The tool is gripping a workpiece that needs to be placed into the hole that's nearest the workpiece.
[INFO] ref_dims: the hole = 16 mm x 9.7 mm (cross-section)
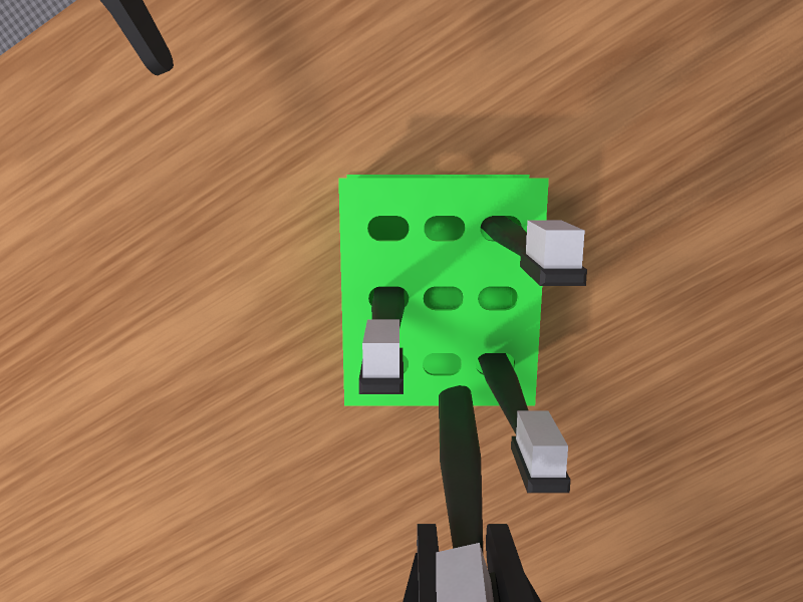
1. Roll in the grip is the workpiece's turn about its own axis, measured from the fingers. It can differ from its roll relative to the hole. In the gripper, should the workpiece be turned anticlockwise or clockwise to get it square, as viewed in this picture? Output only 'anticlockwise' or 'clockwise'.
clockwise

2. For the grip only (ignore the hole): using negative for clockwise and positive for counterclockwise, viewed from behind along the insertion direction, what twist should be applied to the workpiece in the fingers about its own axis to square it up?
-17°

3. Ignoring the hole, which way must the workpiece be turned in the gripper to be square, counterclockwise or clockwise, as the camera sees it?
It must be turned clockwise in the gripper.

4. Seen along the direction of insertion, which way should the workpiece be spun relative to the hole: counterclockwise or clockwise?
It should be spun clockwise.

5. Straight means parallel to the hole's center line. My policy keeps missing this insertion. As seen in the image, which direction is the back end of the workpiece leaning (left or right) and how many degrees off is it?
Left, 3 degrees

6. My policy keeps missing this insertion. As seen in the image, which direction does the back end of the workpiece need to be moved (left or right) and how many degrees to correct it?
Right, 3 degrees

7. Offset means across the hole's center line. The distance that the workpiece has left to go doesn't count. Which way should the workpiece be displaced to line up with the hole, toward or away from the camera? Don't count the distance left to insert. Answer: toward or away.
toward

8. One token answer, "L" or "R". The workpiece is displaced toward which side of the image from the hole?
R
